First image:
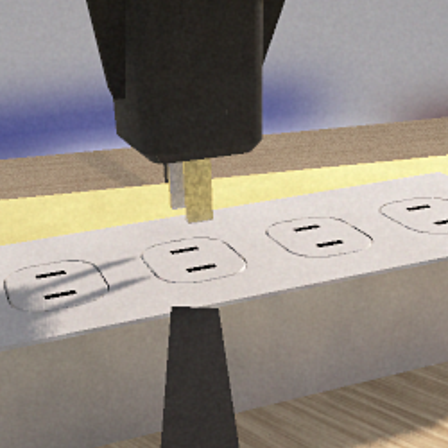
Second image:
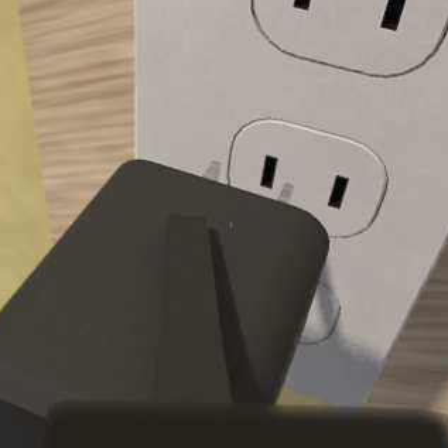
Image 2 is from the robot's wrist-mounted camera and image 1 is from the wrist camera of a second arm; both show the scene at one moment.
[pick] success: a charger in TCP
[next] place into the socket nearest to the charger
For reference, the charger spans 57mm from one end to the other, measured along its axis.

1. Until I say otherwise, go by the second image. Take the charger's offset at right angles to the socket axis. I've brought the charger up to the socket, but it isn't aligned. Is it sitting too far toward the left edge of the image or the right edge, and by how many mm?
The left edge, 8 mm
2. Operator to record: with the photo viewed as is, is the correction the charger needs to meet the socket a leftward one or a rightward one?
Rightward
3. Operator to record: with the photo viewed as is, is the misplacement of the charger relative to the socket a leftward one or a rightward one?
Leftward
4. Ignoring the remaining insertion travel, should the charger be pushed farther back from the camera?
Yes.
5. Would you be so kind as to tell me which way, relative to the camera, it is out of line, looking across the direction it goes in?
Toward the camera
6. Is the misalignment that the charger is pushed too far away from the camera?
No
